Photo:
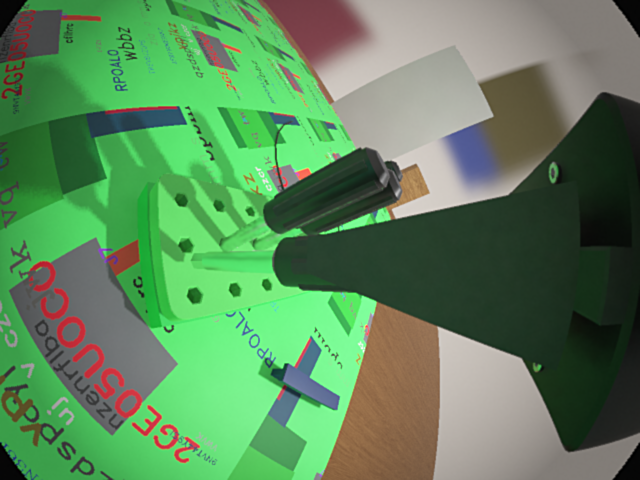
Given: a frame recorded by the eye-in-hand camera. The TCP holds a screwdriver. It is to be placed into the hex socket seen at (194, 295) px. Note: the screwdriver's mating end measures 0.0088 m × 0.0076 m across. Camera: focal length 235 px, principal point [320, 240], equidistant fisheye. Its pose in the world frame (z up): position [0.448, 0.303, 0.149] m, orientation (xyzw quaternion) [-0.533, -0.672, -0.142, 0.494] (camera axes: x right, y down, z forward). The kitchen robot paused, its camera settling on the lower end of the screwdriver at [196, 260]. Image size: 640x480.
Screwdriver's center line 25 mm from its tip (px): [231, 261]
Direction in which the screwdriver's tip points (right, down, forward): [-0.92, 0.04, 0.40]
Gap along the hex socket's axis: 9 mm
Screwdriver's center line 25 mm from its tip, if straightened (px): [223, 244]
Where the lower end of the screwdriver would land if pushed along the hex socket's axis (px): [189, 265]

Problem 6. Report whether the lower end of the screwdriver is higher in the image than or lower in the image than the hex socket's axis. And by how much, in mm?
15 mm higher

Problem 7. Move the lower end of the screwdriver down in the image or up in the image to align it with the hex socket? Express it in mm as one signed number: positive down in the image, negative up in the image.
+15

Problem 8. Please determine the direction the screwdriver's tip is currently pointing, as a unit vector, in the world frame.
[-0.22, -0.23, -0.95]

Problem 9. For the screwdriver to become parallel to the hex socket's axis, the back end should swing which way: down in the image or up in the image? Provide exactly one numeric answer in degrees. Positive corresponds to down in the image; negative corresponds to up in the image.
-18

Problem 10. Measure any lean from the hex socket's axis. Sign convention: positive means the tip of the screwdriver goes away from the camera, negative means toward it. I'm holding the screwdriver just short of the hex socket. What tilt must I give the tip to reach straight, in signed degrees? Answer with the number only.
2

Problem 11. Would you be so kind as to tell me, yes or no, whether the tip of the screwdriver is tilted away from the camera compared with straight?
No

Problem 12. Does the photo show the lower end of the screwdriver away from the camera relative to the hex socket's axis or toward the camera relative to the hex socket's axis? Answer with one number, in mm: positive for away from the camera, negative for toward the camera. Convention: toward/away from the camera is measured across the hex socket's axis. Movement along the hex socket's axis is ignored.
+5

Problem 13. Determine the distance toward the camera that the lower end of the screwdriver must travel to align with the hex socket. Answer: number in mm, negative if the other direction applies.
+5

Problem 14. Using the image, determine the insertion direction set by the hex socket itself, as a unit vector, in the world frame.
[0.00, 0.00, -1.00]

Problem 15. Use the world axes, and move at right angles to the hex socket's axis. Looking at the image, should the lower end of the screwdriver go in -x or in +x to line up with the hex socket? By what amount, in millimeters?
14 mm +x

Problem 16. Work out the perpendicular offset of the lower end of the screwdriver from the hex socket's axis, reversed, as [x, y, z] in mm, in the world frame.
[14.5, 6.1, 0.0]
